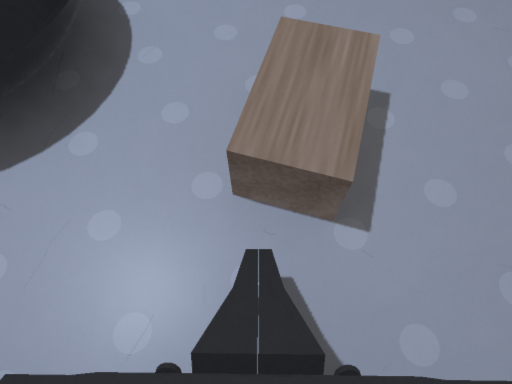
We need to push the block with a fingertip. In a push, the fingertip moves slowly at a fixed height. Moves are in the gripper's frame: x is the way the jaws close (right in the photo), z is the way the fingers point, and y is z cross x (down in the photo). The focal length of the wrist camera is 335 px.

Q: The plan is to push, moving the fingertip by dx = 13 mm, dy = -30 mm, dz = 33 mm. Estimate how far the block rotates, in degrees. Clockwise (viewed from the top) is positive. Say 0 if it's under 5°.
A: 0
